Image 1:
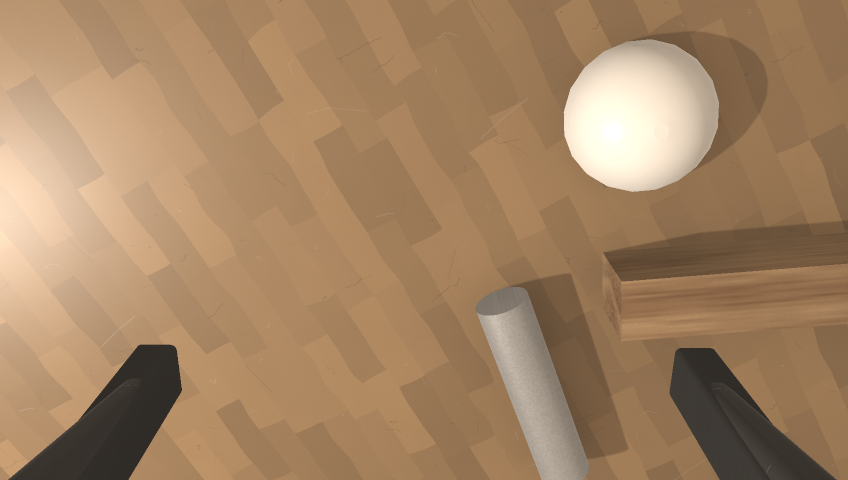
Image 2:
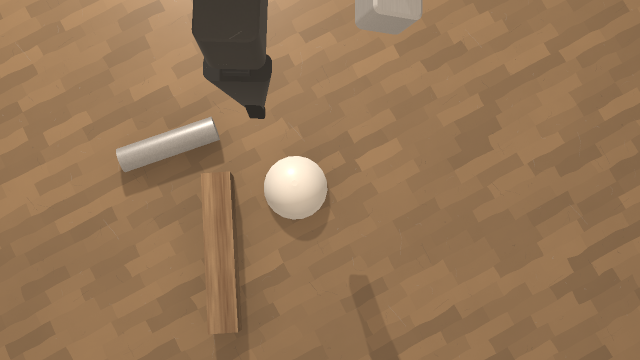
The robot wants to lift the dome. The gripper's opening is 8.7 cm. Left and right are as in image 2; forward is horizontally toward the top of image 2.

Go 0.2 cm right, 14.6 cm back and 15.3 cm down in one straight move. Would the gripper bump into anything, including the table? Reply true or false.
true
